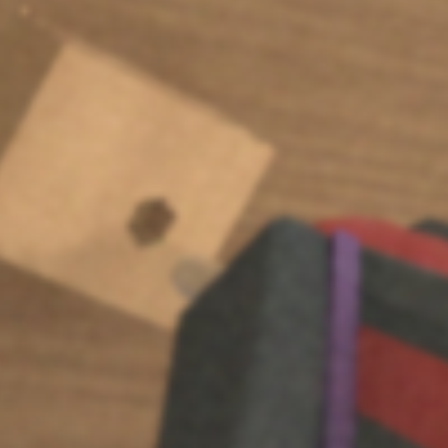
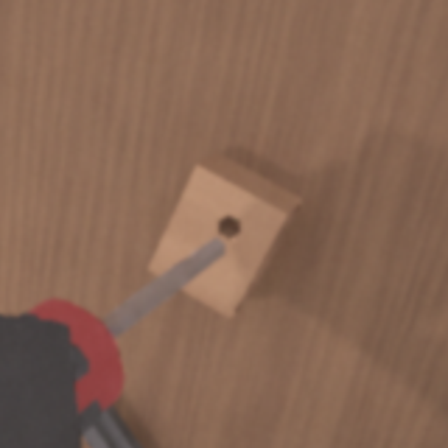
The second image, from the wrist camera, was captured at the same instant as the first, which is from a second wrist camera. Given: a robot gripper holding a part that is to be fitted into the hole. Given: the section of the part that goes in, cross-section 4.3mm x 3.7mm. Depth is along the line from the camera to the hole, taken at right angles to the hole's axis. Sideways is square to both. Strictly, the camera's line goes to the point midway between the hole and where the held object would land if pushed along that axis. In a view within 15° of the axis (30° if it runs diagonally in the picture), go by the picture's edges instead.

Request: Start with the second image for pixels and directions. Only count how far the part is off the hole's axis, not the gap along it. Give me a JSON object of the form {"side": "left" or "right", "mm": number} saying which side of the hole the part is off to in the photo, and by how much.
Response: {"side": "right", "mm": 1}
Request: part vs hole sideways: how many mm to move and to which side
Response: 1 mm, left
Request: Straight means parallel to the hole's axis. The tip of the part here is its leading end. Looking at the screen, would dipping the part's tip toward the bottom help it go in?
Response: Yes
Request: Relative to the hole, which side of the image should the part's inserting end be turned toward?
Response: Left
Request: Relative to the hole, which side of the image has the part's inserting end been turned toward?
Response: Right
